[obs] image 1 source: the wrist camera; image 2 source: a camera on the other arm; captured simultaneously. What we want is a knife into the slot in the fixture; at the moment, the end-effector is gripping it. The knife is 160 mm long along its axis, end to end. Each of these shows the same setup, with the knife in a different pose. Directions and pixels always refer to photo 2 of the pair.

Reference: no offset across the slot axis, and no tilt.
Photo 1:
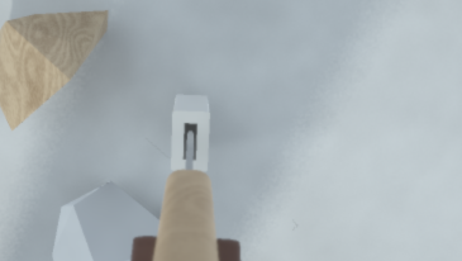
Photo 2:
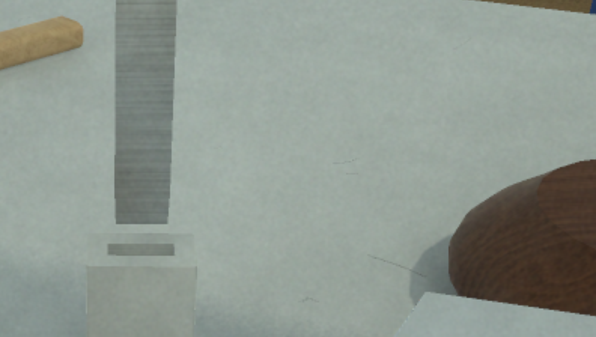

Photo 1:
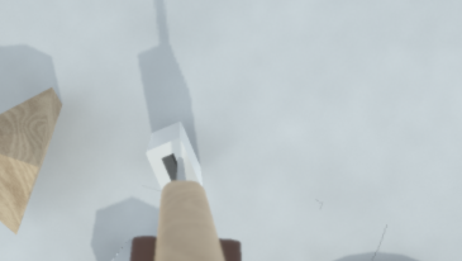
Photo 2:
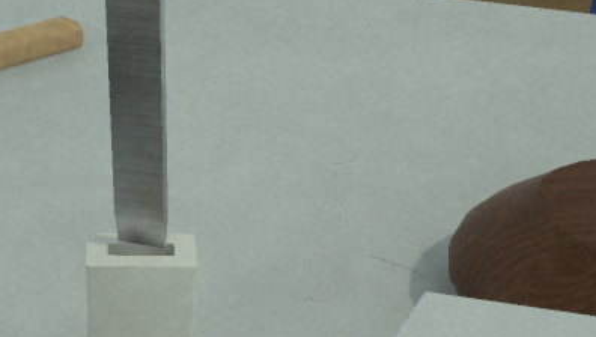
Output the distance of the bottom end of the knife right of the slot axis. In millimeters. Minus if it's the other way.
0
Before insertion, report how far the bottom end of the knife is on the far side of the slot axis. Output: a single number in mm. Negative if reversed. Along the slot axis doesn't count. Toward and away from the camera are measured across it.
2
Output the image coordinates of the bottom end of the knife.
(141, 243)
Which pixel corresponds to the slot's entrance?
(141, 249)
